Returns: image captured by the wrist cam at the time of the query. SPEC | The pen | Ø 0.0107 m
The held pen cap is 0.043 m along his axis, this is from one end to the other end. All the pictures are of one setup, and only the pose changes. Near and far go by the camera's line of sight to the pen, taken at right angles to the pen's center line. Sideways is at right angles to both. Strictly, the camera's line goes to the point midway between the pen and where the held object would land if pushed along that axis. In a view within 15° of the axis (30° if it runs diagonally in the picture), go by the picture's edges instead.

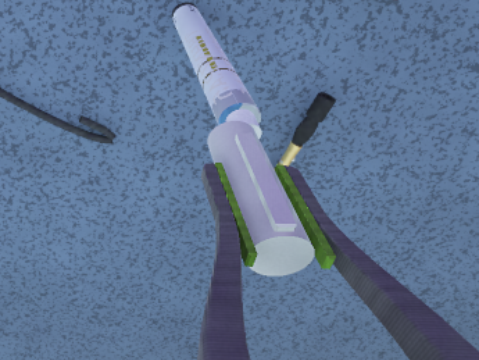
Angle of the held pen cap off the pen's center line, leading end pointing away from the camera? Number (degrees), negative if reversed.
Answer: -1
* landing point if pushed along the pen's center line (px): (230, 138)

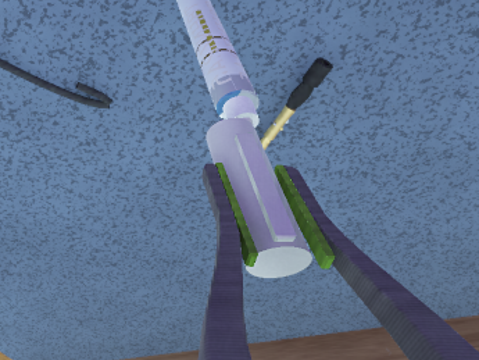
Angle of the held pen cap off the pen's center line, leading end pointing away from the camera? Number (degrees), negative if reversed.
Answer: 0
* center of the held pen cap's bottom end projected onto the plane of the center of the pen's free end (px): (228, 129)

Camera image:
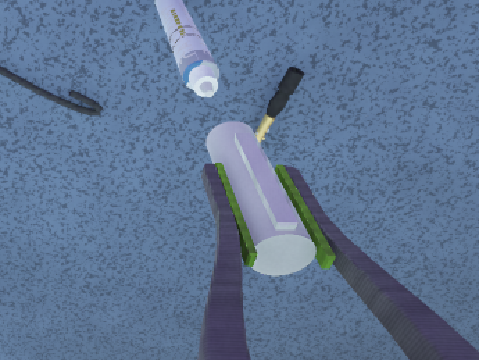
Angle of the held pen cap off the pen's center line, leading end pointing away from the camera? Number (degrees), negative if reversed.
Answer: 0
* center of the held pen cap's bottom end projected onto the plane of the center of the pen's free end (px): (209, 94)

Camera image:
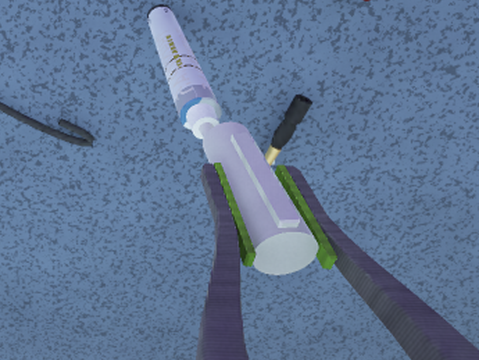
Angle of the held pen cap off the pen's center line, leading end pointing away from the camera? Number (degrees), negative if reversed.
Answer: -2
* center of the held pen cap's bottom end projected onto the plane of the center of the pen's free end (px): (224, 136)
